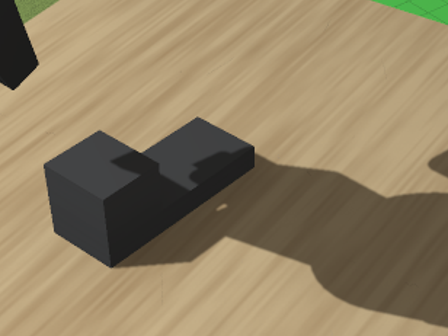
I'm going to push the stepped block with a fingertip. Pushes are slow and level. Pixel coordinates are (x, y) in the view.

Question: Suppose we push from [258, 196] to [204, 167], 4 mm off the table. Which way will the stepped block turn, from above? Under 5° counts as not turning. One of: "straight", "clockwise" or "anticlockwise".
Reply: anticlockwise
